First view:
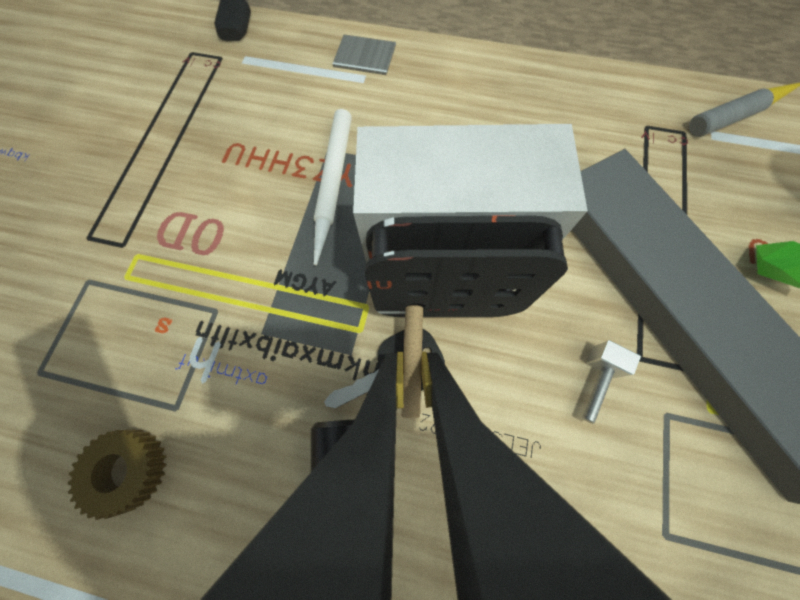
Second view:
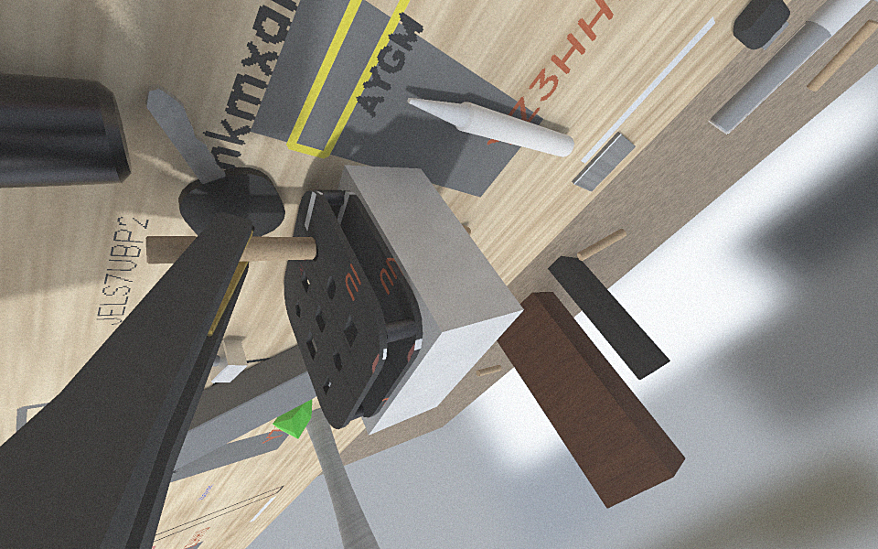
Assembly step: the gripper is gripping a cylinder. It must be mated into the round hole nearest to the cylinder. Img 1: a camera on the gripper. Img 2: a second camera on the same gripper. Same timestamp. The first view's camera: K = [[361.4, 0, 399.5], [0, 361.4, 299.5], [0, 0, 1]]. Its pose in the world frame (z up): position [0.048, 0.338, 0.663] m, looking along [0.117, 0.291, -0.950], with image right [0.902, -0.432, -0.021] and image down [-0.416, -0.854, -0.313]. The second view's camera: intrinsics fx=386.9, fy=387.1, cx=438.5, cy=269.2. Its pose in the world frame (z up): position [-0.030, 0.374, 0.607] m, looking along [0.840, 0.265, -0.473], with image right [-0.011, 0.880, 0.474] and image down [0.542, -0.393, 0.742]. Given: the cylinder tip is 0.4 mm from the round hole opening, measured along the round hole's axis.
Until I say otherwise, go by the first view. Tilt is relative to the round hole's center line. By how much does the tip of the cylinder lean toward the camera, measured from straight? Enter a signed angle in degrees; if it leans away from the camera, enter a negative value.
4°
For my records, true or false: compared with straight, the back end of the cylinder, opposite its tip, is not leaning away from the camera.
False
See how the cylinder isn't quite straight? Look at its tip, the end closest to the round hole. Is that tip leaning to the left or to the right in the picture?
Right
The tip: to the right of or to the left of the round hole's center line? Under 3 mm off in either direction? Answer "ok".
ok
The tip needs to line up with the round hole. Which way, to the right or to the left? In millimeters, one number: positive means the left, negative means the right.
-0.8
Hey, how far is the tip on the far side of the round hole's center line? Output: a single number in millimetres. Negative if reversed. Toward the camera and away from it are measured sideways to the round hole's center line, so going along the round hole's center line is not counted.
0.0
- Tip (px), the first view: (414, 307)
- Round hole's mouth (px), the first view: (416, 306)
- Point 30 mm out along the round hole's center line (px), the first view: (417, 383)
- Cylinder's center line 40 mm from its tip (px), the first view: (410, 413)
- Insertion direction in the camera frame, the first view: [0.00, -0.95, 0.31]
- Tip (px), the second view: (313, 248)
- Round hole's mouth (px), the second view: (313, 249)
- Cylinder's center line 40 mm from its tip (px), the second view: (154, 249)
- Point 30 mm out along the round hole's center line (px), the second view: (203, 259)
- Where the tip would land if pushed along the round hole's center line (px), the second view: (314, 248)
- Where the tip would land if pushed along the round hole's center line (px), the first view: (414, 306)
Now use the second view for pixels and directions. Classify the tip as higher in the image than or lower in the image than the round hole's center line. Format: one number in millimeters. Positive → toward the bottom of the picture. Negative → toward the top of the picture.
-0.6
